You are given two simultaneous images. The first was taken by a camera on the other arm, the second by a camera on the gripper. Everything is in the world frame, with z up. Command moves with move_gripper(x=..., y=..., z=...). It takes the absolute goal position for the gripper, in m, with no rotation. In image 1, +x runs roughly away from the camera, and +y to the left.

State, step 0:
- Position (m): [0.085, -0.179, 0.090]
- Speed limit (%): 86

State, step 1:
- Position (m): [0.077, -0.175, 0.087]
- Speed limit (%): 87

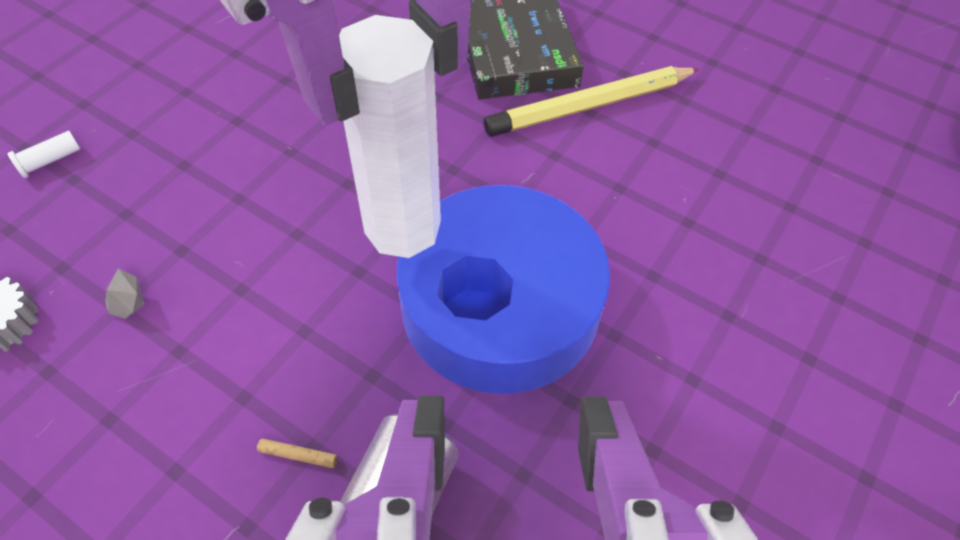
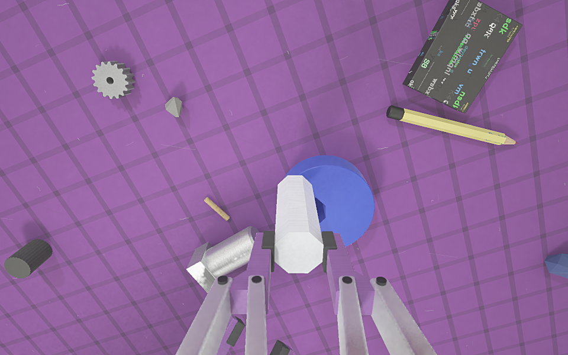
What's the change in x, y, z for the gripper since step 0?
[-0.008, 0.004, -0.003]
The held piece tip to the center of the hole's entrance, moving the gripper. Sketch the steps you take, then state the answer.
Now at [0.077, -0.175, 0.087]
Move by [-0.016, -0.027, -0.018]
x: 0.077 - 0.016 = 0.061
y: -0.175 - 0.027 = -0.202
z: 0.087 - 0.018 = 0.069
Answer: move_gripper(x=0.061, y=-0.202, z=0.069)
